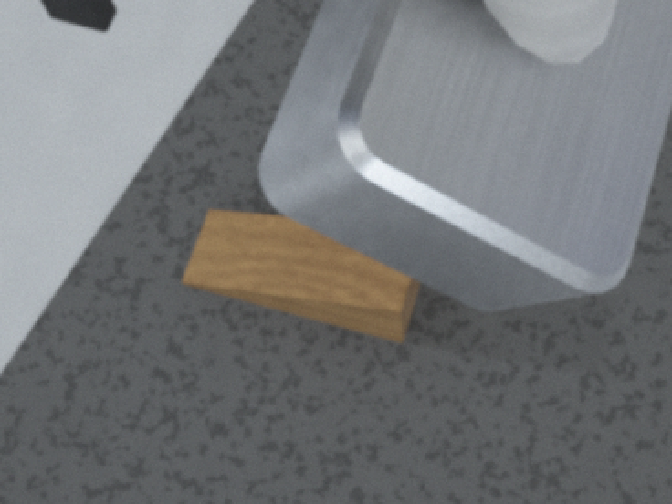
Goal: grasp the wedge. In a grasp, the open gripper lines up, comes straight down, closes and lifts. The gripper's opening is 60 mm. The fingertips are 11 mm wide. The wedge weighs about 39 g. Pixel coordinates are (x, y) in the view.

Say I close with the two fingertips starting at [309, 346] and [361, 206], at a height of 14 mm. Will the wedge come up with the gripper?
Yes.
